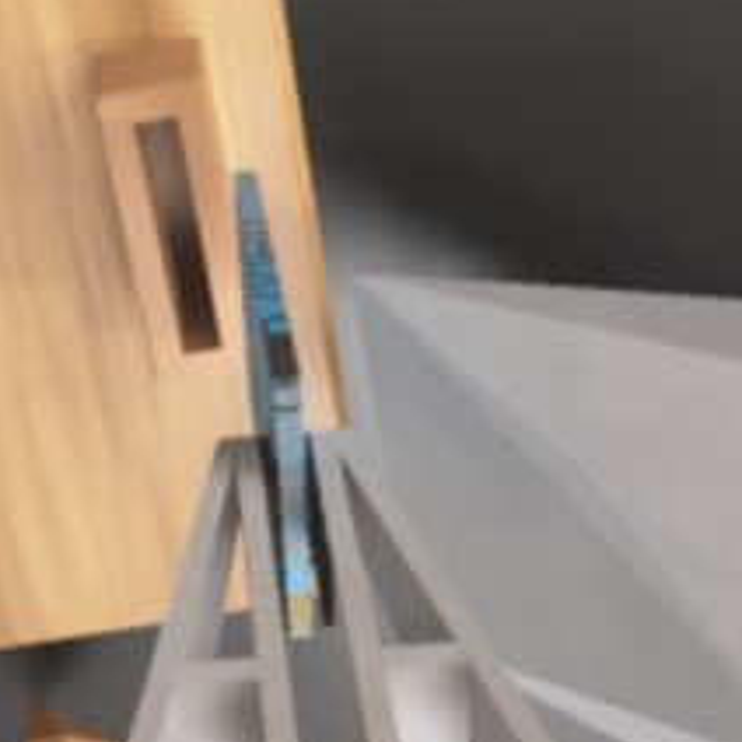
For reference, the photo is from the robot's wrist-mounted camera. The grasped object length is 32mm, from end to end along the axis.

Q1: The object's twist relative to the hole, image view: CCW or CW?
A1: CW

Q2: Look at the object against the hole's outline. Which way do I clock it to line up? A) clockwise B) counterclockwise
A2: B

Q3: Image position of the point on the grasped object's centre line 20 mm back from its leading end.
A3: (276, 417)

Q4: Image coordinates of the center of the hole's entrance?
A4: (180, 240)

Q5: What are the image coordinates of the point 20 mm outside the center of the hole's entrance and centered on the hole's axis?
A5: (187, 357)

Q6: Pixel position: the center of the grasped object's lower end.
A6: (251, 286)

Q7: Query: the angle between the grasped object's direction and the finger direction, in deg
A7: 1°

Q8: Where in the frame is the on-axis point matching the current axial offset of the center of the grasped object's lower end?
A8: (183, 293)

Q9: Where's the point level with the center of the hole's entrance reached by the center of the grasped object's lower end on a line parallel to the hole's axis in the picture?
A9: (244, 233)

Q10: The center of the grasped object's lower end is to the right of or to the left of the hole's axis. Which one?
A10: Right

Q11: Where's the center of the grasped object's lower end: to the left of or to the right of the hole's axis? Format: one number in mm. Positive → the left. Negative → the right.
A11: -6.2

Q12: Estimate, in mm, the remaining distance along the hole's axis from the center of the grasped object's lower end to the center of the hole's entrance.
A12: 9.7 mm

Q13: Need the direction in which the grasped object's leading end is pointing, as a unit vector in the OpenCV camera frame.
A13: [-0.04, -0.45, 0.89]
